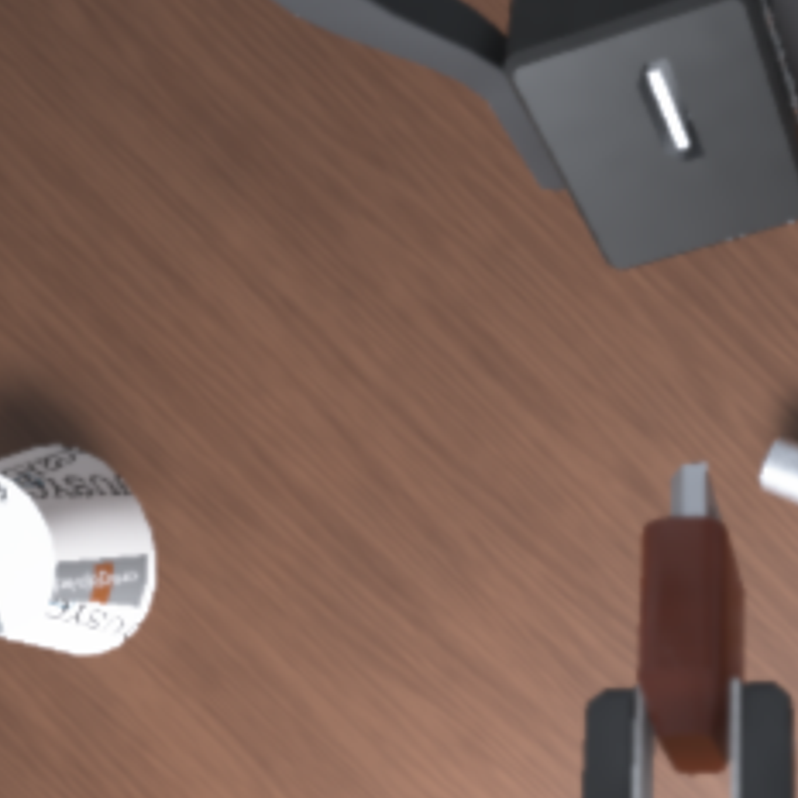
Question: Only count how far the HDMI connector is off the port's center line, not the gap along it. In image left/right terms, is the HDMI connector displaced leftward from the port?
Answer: No

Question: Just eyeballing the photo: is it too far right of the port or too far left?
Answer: It's too far right.

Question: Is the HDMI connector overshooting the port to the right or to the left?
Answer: right

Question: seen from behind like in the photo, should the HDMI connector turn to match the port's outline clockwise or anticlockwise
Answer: anticlockwise

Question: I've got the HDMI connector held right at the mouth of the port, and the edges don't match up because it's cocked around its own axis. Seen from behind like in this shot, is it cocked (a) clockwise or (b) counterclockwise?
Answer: a

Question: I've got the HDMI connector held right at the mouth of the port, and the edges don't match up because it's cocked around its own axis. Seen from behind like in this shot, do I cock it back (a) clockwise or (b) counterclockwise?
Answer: b

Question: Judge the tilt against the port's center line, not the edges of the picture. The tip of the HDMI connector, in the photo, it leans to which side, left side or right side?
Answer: right

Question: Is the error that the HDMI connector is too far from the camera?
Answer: Yes

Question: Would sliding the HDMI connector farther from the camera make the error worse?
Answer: Yes

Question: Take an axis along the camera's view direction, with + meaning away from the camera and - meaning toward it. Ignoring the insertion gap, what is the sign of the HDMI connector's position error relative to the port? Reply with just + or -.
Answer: +

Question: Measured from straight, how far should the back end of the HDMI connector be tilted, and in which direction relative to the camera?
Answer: 5°, toward the camera

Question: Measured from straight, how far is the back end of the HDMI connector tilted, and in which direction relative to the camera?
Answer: 5°, away from the camera
